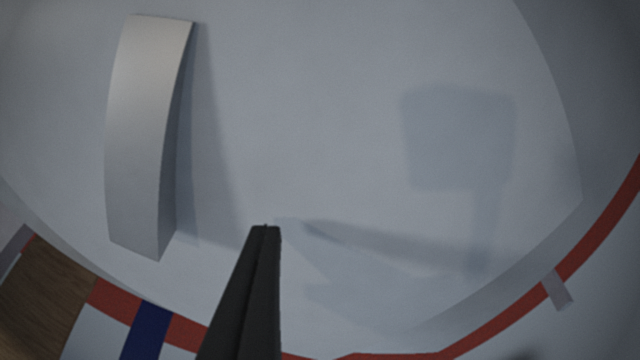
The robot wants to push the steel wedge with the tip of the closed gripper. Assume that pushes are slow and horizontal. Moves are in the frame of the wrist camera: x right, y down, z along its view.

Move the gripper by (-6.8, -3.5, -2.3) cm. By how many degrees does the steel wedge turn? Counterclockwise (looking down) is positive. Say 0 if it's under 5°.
32

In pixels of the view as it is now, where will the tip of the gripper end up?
(120, 157)

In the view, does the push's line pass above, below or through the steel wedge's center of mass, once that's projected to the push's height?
Above it
